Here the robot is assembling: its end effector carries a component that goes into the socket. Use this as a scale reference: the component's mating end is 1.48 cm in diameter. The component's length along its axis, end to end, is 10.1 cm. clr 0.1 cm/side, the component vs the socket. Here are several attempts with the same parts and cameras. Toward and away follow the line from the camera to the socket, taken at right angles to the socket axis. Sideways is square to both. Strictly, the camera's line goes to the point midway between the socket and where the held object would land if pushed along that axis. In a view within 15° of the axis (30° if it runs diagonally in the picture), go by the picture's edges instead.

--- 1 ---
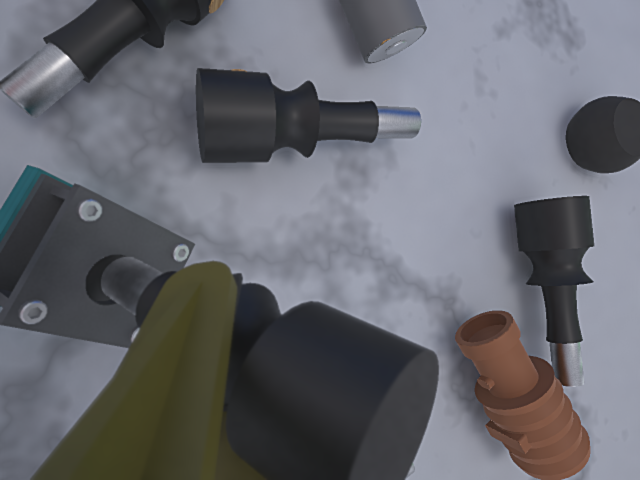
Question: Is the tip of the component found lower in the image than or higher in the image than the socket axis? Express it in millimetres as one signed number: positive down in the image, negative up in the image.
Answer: -2.1

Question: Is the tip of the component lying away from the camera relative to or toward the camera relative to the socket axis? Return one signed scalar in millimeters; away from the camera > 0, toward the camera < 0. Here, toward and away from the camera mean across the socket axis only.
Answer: +1.0

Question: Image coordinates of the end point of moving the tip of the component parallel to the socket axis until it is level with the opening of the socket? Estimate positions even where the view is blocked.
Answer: [118, 275]

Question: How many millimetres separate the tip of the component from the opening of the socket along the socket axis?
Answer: 2.7 mm

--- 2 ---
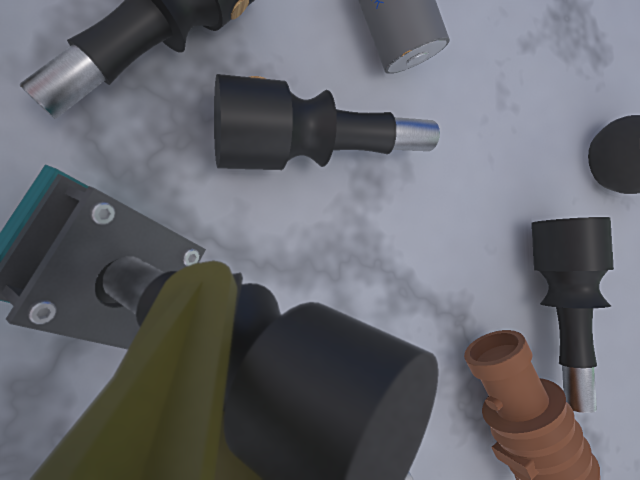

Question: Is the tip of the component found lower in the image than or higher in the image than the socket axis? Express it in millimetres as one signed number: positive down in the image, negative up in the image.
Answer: -2.0

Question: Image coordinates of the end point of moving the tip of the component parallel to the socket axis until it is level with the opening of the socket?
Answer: [124, 276]

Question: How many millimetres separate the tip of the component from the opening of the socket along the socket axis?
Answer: 0.2 mm

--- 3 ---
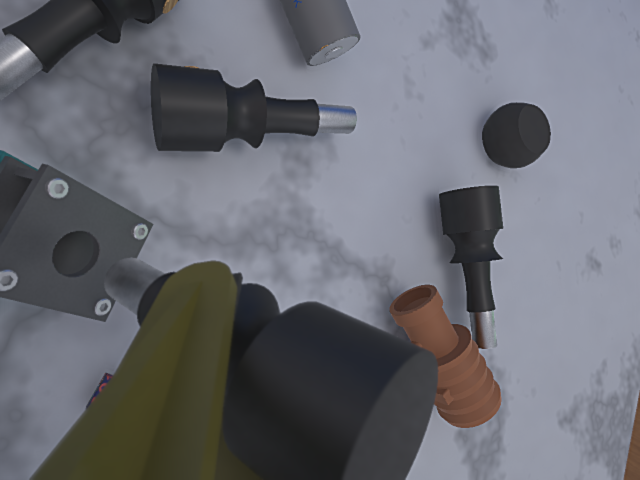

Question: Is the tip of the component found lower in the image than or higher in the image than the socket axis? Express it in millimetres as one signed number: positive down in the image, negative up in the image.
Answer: +2.0

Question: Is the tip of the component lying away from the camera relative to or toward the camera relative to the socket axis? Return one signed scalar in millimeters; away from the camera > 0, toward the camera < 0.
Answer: +1.5

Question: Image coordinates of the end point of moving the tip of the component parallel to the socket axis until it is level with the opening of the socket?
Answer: [78, 260]

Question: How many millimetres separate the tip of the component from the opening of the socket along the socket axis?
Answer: 26.5 mm

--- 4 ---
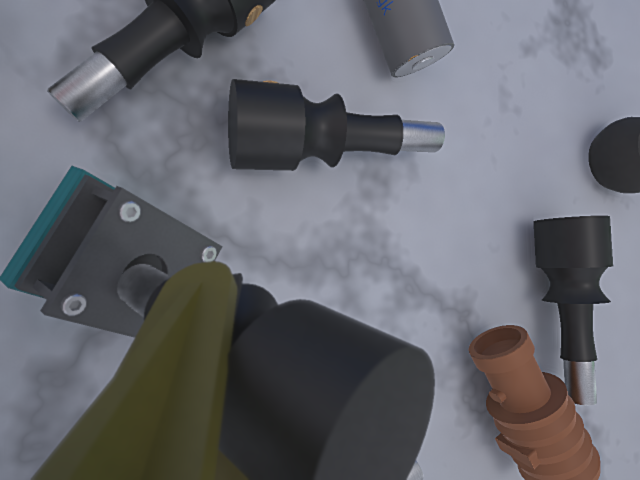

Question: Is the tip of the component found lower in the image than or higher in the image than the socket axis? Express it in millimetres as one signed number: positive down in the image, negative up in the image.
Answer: +3.0

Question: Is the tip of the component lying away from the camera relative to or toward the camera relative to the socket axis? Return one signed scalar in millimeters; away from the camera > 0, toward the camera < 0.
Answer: -1.4

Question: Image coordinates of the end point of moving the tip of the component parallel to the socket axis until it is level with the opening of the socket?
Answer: [137, 283]

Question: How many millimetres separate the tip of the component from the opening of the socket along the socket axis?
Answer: 1.1 mm
